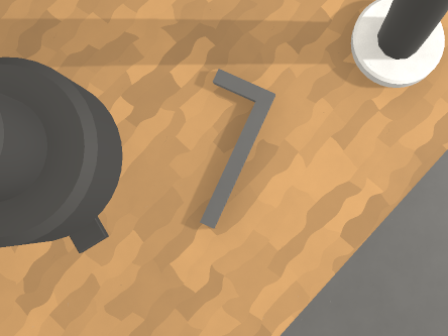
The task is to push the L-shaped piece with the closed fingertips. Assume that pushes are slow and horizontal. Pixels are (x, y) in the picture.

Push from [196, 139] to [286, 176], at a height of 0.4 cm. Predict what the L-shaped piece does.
It slides, and turns counterclockwise by about 40° (seen from above).
